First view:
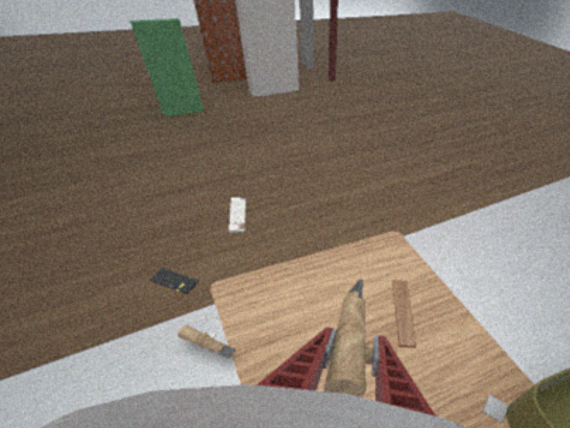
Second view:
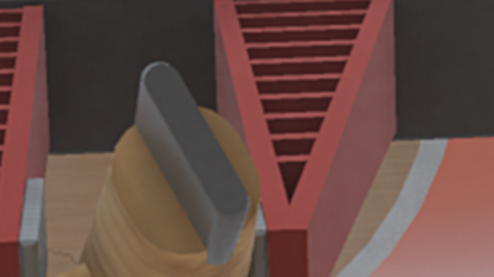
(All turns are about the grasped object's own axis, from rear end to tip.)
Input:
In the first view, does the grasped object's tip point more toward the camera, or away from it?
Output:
away

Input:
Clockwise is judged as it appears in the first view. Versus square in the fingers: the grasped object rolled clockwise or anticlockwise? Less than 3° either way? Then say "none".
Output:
clockwise

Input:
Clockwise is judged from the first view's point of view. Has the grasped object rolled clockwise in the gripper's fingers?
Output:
yes

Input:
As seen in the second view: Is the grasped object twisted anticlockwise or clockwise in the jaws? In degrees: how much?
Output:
anticlockwise, 27°
